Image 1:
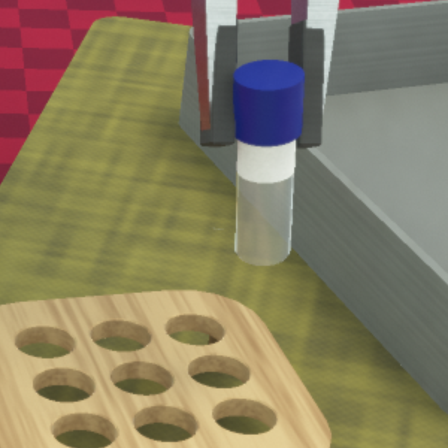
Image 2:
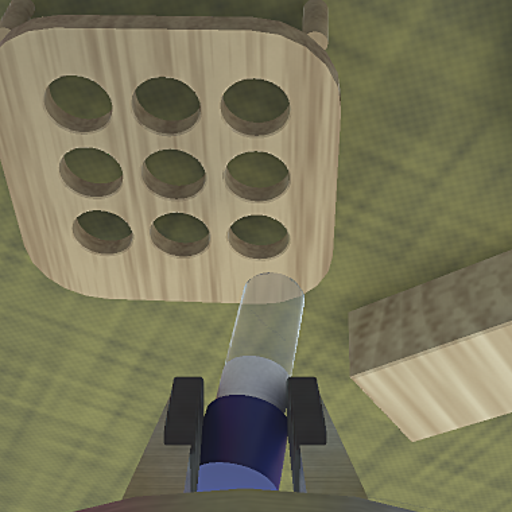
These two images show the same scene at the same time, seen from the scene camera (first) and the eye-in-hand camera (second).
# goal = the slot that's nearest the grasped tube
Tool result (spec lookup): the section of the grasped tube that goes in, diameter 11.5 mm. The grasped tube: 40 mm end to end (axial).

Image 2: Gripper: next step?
Swing the grasped tube's back end 6 degrees right, pivoting on its tip. Move the grasped tube 5.3 mm left and 1.6 mm towards the camera. Then guide it straight in.
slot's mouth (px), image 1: (218, 370)
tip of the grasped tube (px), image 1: (262, 253)
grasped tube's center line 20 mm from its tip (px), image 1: (265, 168)
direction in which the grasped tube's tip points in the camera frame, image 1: [0.08, 0.78, 0.63]
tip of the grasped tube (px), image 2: (274, 291)
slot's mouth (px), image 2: (256, 178)
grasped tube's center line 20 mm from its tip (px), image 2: (256, 378)
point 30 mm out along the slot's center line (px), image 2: (246, 282)
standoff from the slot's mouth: 30.3 mm
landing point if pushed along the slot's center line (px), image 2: (281, 185)
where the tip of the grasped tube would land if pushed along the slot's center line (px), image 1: (243, 373)
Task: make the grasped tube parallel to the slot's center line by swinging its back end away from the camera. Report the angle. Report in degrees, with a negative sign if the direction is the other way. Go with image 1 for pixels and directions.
2
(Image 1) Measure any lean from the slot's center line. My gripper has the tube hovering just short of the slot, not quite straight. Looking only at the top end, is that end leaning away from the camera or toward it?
Toward the camera.
